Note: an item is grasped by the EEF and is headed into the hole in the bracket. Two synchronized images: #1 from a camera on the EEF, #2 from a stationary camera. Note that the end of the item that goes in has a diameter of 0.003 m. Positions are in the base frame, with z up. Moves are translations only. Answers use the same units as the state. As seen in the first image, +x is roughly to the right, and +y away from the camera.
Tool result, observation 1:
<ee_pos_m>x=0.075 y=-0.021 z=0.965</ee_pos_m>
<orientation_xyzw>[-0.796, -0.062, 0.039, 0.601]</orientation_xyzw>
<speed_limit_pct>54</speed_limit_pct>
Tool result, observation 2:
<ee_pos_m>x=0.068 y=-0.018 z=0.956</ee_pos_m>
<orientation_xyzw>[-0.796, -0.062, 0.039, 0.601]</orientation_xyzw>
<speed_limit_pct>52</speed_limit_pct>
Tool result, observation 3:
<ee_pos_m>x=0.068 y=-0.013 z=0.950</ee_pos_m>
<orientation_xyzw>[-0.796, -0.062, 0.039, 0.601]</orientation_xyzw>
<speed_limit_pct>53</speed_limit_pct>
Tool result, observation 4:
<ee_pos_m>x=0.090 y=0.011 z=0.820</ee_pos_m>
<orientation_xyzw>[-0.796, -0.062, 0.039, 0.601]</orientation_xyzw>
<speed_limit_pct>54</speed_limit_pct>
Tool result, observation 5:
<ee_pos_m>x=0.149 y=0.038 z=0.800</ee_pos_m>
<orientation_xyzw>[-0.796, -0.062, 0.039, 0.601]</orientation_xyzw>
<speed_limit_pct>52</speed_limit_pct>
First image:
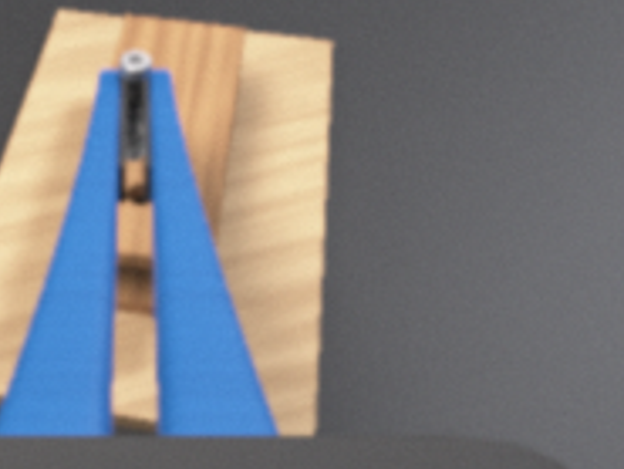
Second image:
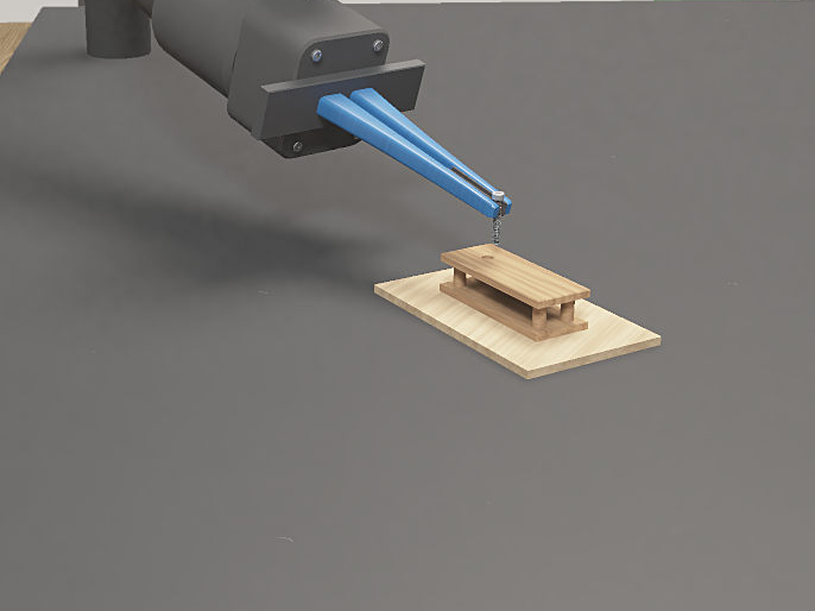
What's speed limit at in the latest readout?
52%

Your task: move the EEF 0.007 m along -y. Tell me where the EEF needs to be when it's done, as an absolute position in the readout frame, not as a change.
x=0.149 y=0.031 z=0.800

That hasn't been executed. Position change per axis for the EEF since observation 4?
x=0.059 y=0.027 z=-0.020
